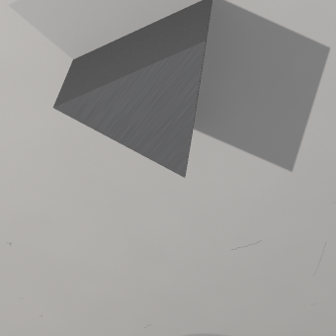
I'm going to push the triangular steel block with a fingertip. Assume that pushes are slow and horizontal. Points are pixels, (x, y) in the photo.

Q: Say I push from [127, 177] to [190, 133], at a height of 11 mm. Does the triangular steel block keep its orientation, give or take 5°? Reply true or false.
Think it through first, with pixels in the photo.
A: In the photo, it goes mostly right.
The center of mass is at [154, 88].
The push's line passes below the center of mass.
Pushing right, below the center of mass, turns it counterclockwise.
Answer: false
